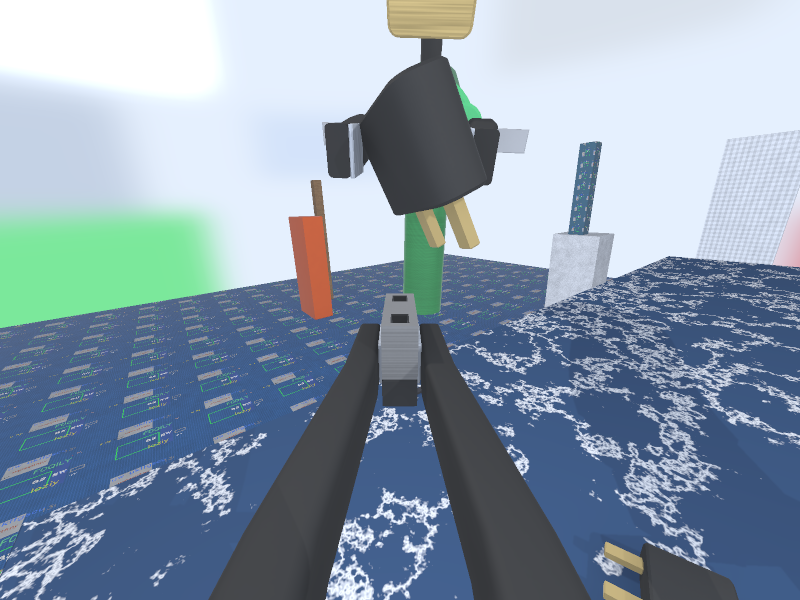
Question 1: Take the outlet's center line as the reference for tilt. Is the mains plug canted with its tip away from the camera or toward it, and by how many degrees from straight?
Tip away from the camera, 7°
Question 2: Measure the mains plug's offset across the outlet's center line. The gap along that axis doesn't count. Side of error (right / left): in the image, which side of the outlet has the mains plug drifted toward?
Right
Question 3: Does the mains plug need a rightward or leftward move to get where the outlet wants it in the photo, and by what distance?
Leftward, 18.2 mm
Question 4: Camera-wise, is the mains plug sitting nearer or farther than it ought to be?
farther
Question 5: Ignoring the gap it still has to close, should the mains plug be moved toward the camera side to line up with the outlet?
Yes
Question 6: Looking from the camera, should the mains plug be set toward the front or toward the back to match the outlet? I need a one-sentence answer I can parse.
It should be set toward the front.
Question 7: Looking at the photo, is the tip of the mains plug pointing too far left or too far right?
It's pointing too far right.
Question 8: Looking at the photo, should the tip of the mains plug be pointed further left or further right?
It should be pointed further left.
